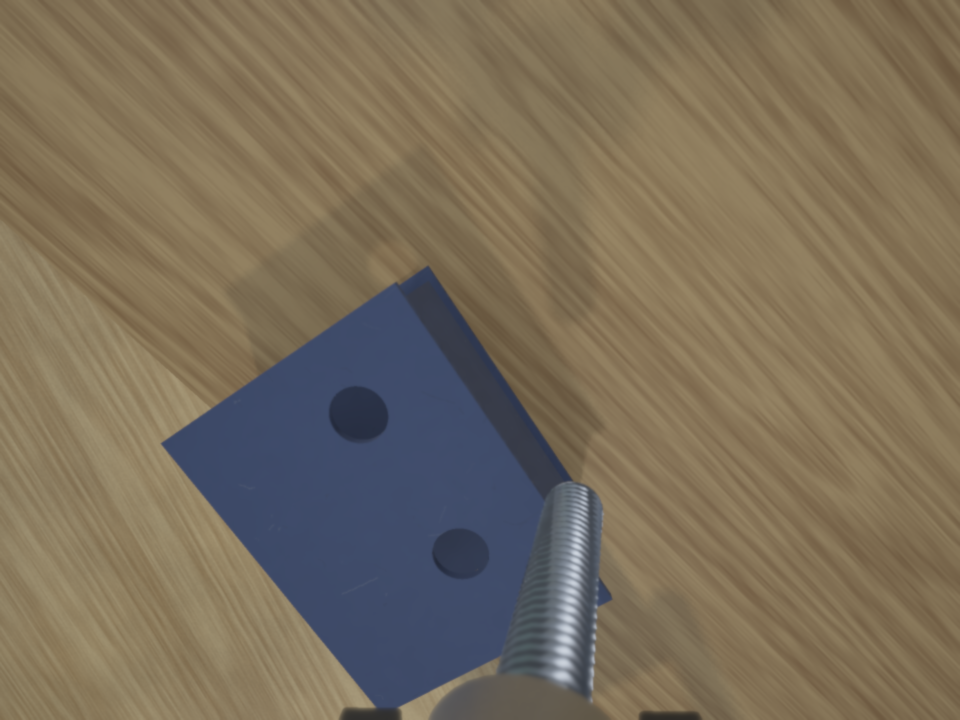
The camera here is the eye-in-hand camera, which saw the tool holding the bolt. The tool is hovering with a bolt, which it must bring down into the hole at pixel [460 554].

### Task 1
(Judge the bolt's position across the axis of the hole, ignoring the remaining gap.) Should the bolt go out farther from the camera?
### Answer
Yes
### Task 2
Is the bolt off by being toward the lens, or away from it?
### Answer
Toward the lens, 17 mm.
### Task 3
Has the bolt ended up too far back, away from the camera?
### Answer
No
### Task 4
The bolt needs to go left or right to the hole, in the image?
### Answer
Left
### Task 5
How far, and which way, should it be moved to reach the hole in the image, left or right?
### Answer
24 mm left
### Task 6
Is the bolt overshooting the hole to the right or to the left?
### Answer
right
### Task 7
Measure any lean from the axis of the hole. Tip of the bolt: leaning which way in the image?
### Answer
Right
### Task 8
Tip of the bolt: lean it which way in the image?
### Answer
Left
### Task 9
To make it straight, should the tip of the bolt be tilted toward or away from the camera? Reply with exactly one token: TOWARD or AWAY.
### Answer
TOWARD
